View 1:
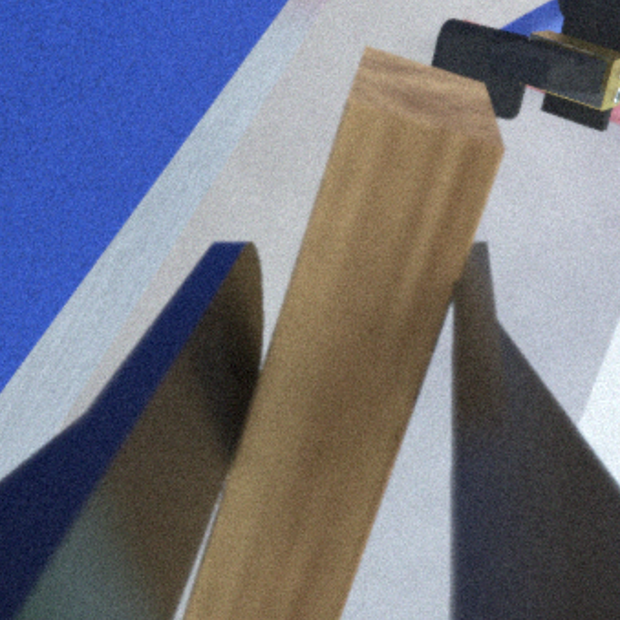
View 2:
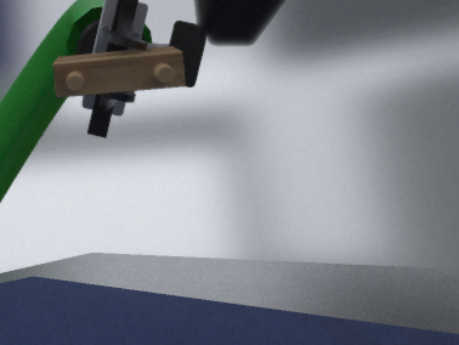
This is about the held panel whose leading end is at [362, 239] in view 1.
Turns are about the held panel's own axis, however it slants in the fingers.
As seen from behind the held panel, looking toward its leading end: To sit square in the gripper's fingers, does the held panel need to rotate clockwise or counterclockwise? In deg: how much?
counterclockwise, 18°

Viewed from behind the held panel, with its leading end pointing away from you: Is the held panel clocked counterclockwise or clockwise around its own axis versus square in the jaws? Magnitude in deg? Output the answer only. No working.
clockwise, 18°

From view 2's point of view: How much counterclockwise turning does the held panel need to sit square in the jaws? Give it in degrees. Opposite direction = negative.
-18
